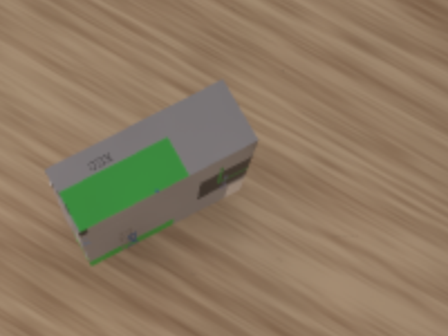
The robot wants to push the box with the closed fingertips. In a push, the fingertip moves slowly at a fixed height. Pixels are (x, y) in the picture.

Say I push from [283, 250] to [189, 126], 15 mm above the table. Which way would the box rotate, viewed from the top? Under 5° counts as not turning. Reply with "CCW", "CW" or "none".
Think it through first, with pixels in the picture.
In the picture, it goes mostly up.
The center of mass is at [151, 180]. Projected to the push's height, it's at [151, 187].
The push's line passes right of the center of mass.
Pushing up, right of the center of mass, turns it counterclockwise.
Answer: CCW
